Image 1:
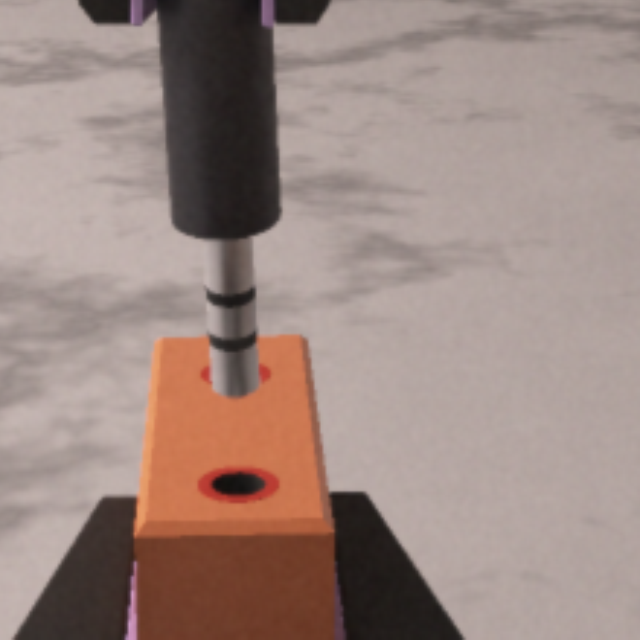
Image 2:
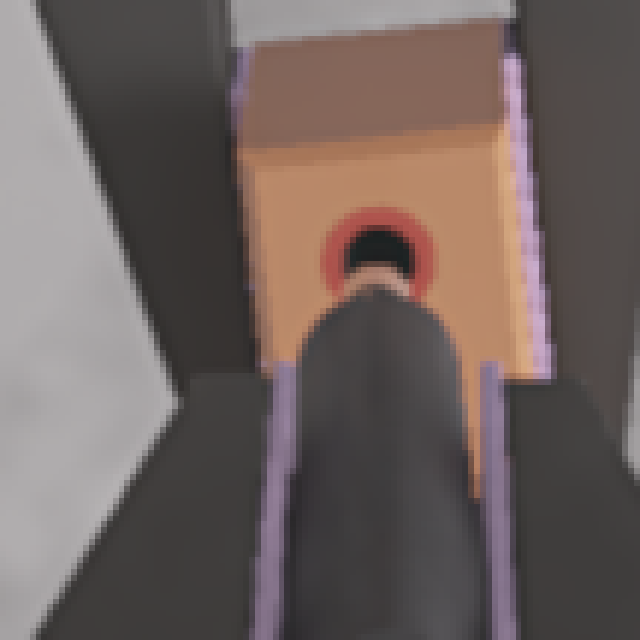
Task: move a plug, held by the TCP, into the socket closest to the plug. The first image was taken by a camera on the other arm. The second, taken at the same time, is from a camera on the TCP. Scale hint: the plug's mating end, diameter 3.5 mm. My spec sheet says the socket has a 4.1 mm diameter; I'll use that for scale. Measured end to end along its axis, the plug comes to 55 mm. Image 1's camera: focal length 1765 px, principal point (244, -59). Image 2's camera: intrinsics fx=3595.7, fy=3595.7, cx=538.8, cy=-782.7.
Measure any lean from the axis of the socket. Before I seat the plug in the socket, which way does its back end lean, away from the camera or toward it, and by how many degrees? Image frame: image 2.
Toward the camera, by 9.4 degrees.
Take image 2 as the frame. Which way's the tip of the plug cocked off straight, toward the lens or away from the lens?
Away
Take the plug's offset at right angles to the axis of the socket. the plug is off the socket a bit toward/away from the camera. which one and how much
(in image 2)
toward, 1.4 mm
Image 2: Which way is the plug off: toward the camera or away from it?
Toward the camera, 1.4 mm.
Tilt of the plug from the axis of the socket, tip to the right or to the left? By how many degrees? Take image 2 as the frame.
0.9° left
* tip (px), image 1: (236, 390)
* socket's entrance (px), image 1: (238, 484)
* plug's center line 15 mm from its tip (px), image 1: (225, 202)
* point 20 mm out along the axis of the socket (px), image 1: (234, 223)
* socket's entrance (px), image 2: (378, 261)
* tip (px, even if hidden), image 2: (375, 298)
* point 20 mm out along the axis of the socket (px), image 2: (374, 436)
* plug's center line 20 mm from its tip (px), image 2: (379, 414)
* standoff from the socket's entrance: 7.9 mm
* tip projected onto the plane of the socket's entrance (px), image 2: (376, 235)
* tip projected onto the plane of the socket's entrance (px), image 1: (237, 493)
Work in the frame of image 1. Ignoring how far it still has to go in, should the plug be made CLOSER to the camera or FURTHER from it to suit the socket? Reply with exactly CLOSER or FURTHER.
FURTHER
